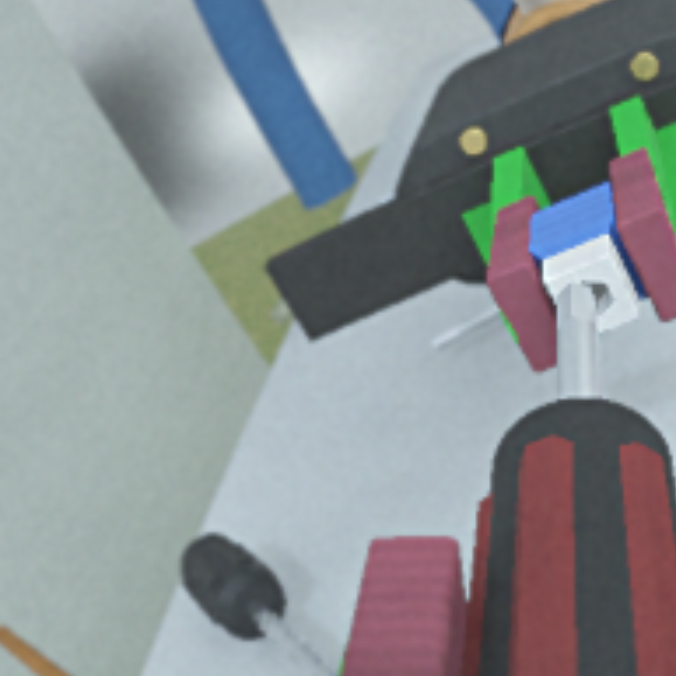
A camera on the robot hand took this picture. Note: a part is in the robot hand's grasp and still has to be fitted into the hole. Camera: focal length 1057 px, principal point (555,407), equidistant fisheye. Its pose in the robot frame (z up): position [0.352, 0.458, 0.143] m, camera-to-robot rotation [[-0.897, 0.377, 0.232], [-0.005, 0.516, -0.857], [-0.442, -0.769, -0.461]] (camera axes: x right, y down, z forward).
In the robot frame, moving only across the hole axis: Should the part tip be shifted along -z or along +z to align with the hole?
-z
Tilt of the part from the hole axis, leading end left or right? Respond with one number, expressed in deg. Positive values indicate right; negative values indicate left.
0
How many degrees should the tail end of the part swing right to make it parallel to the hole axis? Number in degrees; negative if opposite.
0
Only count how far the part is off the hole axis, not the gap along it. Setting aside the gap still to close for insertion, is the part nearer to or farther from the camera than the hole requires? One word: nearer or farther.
nearer
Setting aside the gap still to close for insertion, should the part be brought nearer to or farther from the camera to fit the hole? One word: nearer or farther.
farther
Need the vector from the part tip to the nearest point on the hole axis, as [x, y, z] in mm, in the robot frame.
[-0.2, 0.0, -4.7]
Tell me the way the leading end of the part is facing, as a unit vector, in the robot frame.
[0.00, -1.00, 0.01]
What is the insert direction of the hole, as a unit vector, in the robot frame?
[0.00, -1.00, 0.00]
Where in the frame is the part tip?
(576,298)
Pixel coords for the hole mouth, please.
(592,300)
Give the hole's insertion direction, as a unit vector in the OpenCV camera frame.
[0.00, -0.52, 0.86]
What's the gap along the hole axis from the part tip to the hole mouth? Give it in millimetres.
8.2 mm
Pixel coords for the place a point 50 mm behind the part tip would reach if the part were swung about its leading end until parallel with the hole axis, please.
(584,561)
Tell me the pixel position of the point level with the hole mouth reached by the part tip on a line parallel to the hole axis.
(575,271)
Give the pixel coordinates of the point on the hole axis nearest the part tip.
(594,328)
